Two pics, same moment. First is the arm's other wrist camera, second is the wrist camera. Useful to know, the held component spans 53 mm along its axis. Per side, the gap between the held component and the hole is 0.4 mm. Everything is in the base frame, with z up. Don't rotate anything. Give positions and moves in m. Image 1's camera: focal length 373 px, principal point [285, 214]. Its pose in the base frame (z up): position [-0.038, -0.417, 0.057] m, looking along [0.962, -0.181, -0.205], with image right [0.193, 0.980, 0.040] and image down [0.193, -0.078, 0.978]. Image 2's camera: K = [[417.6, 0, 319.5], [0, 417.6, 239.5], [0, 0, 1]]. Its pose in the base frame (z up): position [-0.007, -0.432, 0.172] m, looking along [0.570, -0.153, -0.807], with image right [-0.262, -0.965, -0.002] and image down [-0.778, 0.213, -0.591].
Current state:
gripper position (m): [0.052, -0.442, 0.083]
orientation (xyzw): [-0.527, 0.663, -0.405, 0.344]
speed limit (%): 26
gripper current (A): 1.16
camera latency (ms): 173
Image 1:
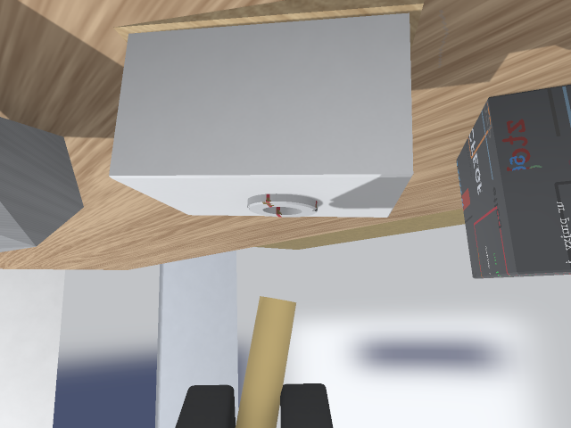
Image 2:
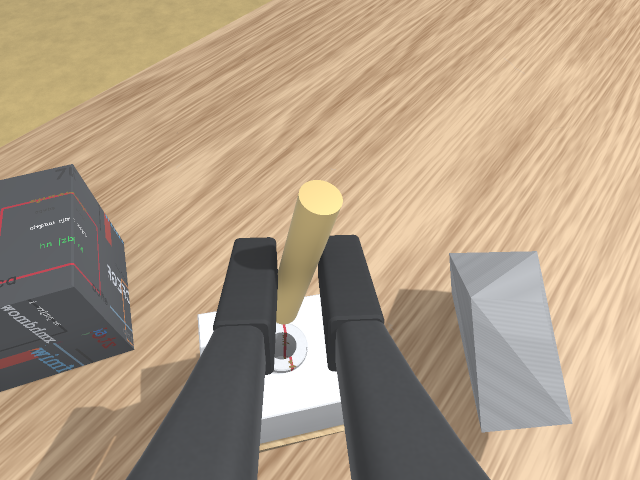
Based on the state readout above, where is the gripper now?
[0.052, -0.442, 0.083]
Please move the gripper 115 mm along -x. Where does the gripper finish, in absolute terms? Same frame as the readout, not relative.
[-0.063, -0.442, 0.083]
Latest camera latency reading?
173 ms
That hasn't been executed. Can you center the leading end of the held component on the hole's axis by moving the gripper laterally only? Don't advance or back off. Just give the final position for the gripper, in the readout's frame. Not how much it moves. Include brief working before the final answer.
Now at [0.052, -0.442, 0.083]
Move by [-0.002, 0.001, 0.000]
x: 0.052 - 0.002 = 0.050
y: -0.442 + 0.001 = -0.441
z: 0.083 + 0.000 = 0.083
Answer: [0.050, -0.441, 0.083]
